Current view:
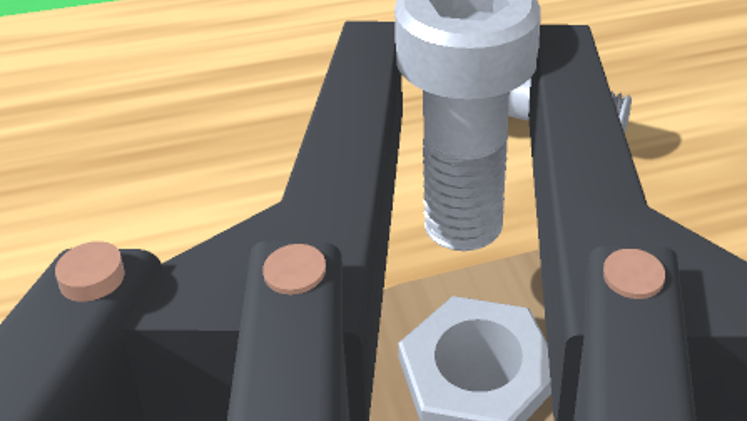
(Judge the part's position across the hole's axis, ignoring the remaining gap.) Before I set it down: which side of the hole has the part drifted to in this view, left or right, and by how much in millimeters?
Left, 2.2 millimeters
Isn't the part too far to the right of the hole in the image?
No
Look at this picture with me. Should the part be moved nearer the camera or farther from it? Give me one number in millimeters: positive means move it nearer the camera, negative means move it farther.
+10.9 mm
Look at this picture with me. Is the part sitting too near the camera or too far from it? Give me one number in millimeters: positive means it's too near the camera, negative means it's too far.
-10.9 mm
